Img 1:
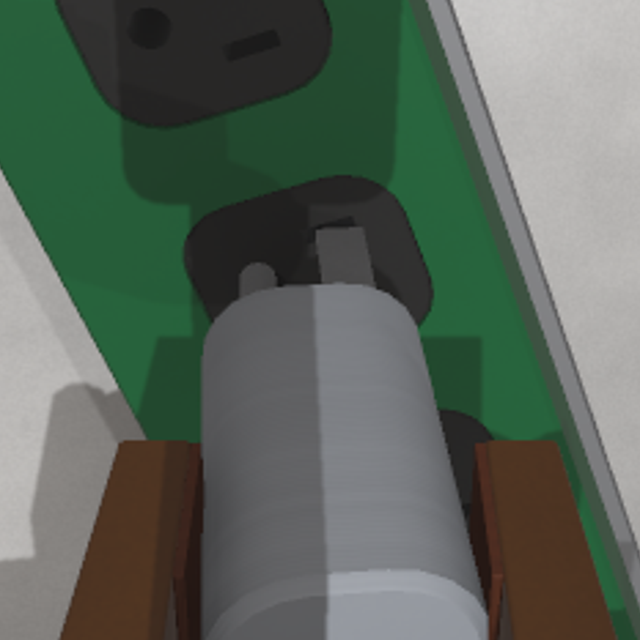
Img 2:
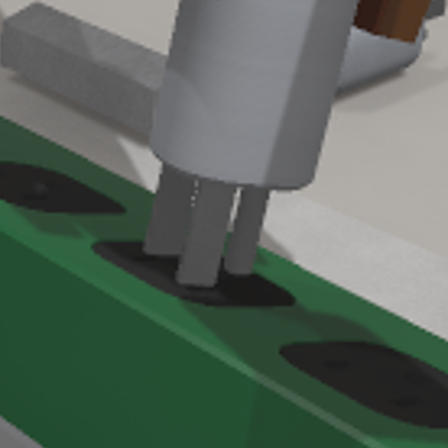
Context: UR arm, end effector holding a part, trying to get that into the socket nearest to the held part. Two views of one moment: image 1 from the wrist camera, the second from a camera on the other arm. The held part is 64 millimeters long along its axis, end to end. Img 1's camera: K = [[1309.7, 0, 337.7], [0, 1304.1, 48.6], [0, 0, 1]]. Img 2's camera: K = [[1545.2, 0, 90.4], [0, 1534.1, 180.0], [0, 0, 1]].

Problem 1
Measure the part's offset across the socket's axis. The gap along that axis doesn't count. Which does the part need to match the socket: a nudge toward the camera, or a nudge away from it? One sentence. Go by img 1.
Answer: It needs a nudge away from the camera.
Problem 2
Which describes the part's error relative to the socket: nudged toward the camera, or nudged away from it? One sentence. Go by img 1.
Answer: It's nudged toward the camera.
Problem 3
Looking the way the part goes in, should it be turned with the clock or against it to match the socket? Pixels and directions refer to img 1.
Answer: Against it
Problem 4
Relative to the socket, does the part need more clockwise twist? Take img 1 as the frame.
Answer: No.
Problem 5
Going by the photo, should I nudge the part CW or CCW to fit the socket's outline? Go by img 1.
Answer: Nudge it 19° CCW.
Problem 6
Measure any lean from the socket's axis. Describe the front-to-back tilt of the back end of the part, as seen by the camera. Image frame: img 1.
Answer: Leaning toward the camera
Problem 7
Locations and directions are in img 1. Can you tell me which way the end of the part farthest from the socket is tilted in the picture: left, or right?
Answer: Right
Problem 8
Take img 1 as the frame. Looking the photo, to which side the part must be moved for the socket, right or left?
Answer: Right
